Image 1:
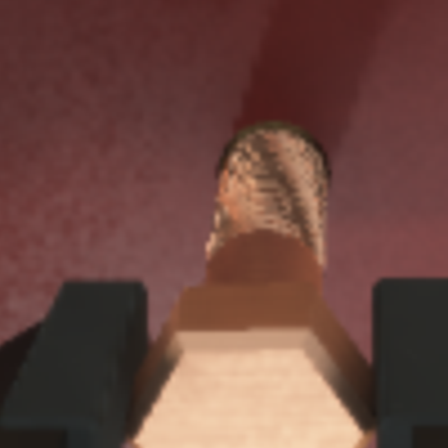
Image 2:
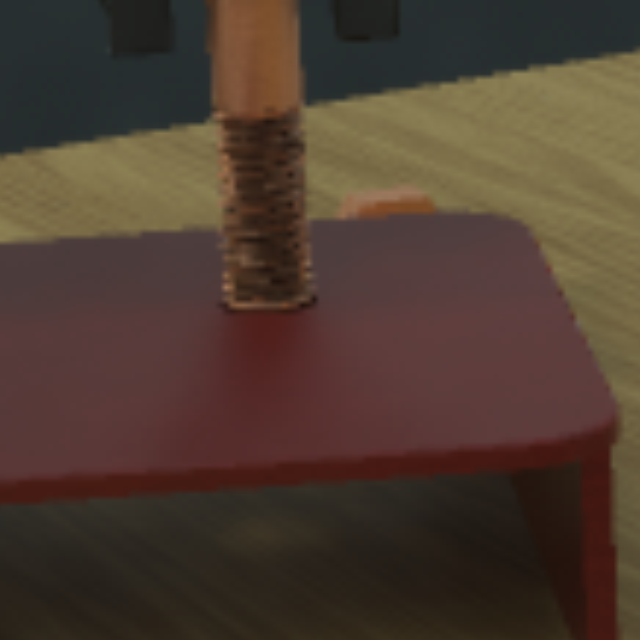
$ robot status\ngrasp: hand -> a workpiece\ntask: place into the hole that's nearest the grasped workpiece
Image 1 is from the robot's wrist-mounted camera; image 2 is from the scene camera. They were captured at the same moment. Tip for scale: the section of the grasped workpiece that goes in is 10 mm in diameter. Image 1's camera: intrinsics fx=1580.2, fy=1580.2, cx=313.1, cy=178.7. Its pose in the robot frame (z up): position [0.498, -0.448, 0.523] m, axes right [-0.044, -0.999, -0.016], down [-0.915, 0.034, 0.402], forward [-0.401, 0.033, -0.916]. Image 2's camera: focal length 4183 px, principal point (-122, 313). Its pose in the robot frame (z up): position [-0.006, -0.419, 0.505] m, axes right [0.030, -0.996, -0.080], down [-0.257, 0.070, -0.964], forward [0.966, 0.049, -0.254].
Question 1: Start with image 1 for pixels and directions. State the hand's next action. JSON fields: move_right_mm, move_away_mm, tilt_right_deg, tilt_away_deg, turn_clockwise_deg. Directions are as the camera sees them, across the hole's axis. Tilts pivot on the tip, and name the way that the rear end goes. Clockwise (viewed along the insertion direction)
{"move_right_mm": -0.1, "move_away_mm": -0.1, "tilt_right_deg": 0, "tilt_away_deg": 0, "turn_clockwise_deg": 0}
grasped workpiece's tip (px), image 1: (274, 175)
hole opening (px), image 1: (274, 173)
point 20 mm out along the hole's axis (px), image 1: (264, 269)
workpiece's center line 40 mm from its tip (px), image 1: (252, 399)
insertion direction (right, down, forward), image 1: [0.02, -0.40, 0.92]
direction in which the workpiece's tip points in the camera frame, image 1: [0.02, -0.40, 0.92]
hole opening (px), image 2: (269, 302)
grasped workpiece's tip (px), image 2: (269, 301)
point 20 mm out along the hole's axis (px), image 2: (258, 123)
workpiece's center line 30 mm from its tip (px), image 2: (253, 30)
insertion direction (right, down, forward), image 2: [0.08, 0.96, 0.25]
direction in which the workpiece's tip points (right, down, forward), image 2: [0.08, 0.96, 0.25]
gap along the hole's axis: 0.000 m
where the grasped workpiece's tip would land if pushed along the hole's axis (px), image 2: (269, 302)
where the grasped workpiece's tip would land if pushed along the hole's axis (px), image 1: (274, 175)
